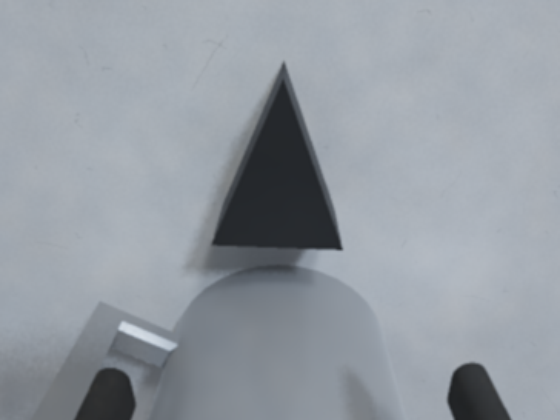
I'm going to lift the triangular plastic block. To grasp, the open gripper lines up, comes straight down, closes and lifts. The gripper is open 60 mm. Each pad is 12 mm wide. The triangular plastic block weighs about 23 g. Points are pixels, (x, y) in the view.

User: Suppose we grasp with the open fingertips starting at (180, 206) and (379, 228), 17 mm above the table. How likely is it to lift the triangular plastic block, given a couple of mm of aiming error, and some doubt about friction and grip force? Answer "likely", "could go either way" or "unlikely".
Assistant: likely
